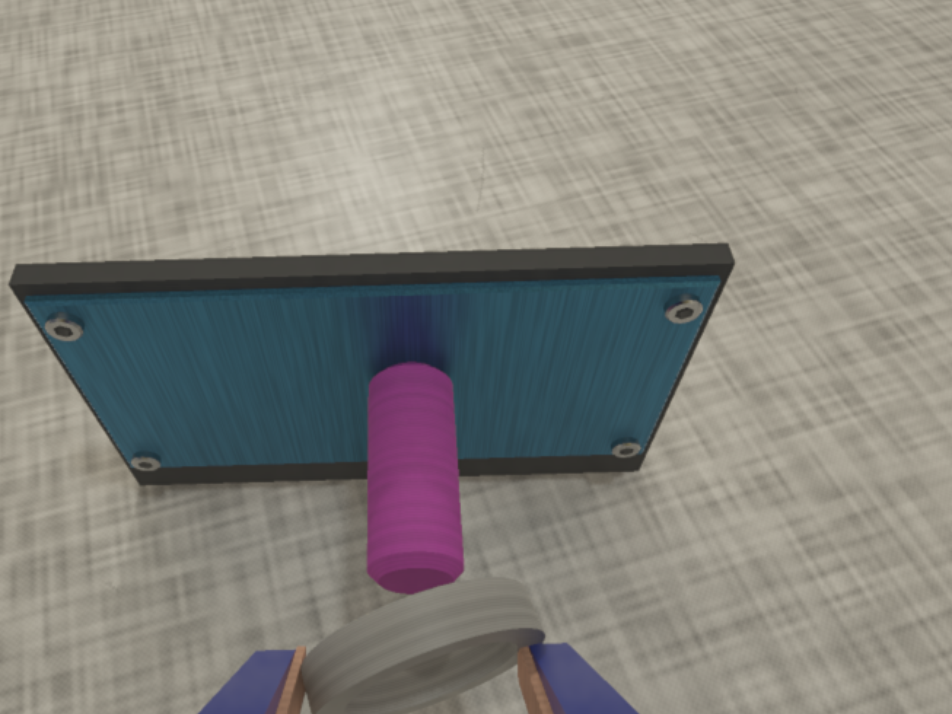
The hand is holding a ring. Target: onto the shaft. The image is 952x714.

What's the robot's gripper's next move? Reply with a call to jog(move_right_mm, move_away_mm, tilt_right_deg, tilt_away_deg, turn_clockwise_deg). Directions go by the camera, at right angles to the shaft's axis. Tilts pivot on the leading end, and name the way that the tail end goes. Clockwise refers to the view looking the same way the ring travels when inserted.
jog(0.3, 9.7, -17, -1, 0)
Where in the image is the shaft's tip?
[416, 581]
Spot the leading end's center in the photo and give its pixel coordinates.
[415, 630]
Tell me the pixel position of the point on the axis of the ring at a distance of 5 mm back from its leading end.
[426, 663]
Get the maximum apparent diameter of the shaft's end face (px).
75
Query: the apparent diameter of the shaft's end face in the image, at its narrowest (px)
26
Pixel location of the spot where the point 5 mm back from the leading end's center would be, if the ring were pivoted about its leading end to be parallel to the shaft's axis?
[416, 664]
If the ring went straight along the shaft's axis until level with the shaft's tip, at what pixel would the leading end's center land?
[413, 560]
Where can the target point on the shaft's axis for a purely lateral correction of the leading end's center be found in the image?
[417, 648]
